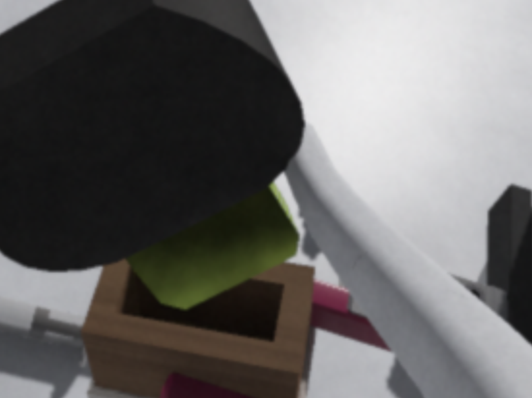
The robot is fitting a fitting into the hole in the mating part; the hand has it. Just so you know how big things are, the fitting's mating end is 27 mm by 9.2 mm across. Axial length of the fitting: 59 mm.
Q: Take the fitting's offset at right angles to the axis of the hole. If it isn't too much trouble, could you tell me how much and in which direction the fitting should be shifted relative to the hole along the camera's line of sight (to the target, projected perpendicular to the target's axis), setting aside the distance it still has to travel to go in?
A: 3 mm away from the camera
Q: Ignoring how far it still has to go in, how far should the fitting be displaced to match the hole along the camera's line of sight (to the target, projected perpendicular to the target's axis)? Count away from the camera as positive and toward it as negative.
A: +3 mm
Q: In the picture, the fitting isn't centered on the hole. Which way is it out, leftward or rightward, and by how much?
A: Rightward, 7 mm
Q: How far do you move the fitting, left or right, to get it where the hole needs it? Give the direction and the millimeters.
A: 7 mm left
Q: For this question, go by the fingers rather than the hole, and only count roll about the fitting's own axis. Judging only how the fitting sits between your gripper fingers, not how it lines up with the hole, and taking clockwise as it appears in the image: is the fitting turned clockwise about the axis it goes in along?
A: No
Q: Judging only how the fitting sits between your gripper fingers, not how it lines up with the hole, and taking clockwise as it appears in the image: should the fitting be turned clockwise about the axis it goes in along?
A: Yes
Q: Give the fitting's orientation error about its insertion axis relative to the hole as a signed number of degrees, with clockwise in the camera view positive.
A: -26°
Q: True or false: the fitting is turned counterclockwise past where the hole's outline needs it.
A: True
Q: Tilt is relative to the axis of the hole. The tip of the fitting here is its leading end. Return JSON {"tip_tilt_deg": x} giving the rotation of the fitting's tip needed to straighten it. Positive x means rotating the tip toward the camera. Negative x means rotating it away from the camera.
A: {"tip_tilt_deg": -6}
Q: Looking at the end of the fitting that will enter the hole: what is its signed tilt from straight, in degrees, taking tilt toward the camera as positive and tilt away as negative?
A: 6°
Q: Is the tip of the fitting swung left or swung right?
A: It's swung right.
